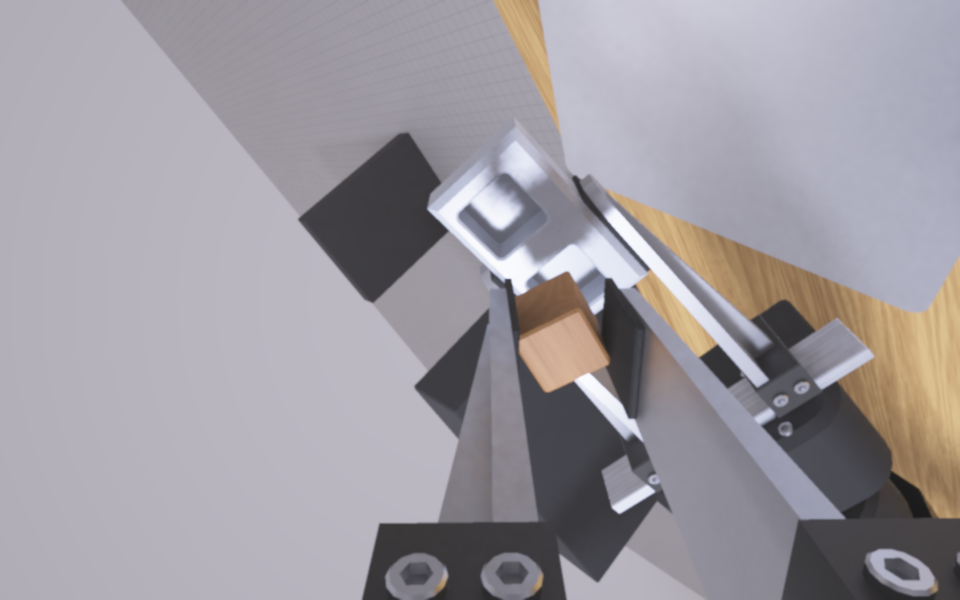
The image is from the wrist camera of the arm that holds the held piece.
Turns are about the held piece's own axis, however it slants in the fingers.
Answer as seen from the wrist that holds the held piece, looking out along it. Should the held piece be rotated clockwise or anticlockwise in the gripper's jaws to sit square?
Clockwise
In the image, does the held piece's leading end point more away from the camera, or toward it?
Away
